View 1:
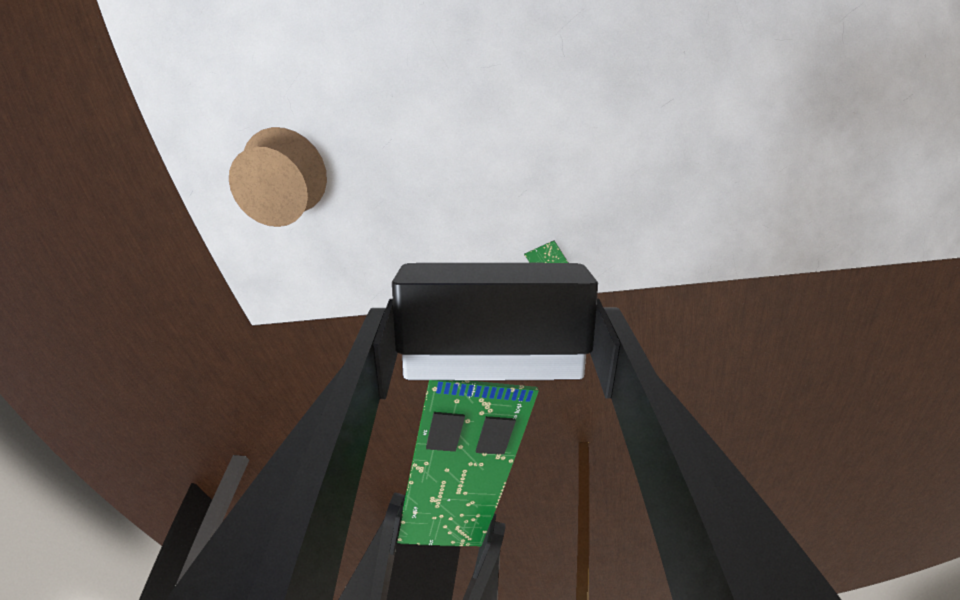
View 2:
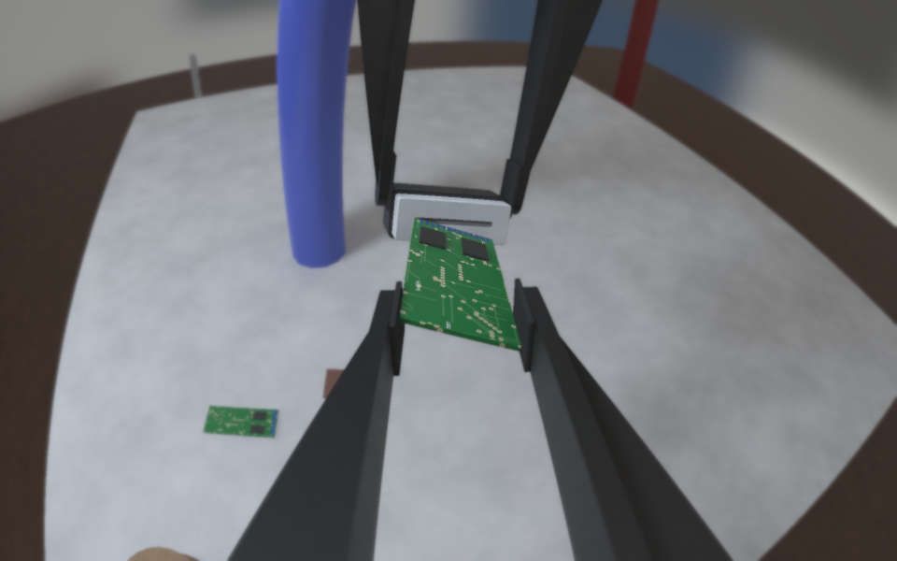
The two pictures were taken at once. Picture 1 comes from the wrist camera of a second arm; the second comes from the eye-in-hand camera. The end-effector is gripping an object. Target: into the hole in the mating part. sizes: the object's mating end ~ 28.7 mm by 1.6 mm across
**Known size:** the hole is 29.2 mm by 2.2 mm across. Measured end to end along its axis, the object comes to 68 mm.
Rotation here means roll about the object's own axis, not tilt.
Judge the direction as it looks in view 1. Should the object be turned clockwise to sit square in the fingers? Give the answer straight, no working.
Yes
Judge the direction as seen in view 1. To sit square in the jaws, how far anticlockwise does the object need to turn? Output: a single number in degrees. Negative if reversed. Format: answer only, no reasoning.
-18
